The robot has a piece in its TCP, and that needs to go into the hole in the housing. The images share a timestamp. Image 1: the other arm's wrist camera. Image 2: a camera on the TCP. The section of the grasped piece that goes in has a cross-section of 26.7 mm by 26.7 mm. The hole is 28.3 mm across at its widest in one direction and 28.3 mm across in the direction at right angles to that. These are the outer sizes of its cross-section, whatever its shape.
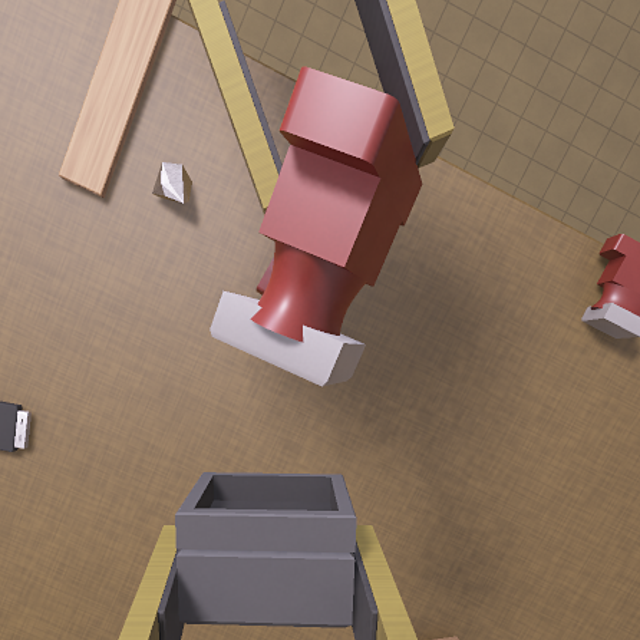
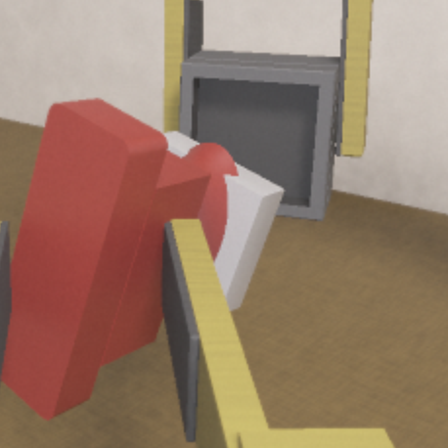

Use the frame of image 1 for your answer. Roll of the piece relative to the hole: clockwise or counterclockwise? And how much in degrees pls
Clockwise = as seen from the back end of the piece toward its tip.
16 degrees clockwise

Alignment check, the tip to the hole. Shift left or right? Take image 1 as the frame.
Left

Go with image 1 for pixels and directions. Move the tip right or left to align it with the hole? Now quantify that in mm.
3.0 mm left

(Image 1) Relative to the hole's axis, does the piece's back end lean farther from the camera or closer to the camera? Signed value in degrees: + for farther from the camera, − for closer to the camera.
-5

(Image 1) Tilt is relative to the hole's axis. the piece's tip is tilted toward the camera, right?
no

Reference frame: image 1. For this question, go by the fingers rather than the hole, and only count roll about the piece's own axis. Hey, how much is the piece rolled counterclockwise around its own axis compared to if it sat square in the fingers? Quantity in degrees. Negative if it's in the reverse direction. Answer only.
-20

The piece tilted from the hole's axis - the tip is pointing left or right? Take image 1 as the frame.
Left

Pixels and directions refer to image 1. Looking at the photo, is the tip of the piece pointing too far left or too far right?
It's pointing too far left.

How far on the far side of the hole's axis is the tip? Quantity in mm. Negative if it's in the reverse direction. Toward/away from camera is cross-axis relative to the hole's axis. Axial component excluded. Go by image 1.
9.3

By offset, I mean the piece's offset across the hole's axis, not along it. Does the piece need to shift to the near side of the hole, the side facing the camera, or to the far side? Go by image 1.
near
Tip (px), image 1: (283, 360)
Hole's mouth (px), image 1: (269, 491)
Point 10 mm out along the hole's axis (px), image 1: (269, 445)
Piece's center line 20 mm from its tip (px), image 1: (319, 271)
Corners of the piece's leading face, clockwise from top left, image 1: (211, 336), (253, 339), (346, 381), (322, 386)
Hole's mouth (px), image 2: (251, 141)
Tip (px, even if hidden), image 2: (211, 216)
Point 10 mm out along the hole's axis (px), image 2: (243, 152)
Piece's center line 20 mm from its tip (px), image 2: (151, 235)
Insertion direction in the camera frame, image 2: [0.36, -0.26, 0.90]
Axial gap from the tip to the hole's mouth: 27.5 mm
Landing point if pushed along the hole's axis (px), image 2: (237, 179)
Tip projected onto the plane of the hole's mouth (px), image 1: (282, 480)

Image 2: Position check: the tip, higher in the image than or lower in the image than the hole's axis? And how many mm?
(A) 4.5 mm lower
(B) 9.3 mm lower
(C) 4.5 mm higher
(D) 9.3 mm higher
B

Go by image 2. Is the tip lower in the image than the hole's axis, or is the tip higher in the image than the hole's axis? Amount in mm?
9.3 mm lower

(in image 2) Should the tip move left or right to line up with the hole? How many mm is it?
2.7 mm right

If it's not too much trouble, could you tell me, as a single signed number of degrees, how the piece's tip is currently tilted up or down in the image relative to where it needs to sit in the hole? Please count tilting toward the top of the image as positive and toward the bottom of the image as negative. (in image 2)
-4°

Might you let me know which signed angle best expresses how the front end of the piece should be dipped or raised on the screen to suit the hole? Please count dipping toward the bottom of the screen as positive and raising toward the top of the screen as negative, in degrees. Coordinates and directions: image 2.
-4°
